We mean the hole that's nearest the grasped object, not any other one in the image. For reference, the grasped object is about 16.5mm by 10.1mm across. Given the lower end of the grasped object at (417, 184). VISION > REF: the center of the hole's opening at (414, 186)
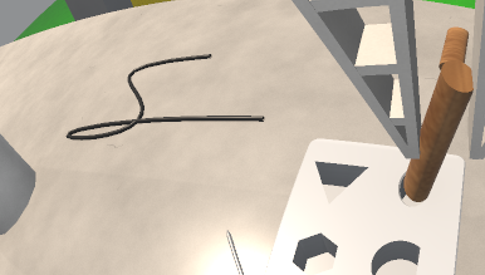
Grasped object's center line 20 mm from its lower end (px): (431, 146)
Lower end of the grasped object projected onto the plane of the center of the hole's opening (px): (417, 186)

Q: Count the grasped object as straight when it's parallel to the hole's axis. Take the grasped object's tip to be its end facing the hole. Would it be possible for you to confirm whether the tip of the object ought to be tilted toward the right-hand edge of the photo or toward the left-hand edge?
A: It ought to be tilted toward the right-hand edge.

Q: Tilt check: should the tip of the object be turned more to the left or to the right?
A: right

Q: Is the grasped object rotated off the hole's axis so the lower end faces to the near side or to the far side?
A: Near side

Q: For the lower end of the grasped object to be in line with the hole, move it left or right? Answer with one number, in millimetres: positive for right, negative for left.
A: -1

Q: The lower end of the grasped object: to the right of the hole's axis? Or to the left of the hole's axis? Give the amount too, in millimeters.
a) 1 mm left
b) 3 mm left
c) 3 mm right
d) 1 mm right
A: d

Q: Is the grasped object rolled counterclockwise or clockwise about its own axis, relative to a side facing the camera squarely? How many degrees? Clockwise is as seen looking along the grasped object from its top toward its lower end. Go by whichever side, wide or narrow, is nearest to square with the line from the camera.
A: Counterclockwise, 14°

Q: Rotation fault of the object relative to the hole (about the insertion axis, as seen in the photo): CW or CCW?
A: CCW

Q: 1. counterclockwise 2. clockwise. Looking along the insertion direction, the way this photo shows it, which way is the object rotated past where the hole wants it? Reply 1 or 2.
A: 1
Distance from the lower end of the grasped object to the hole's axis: 1 mm
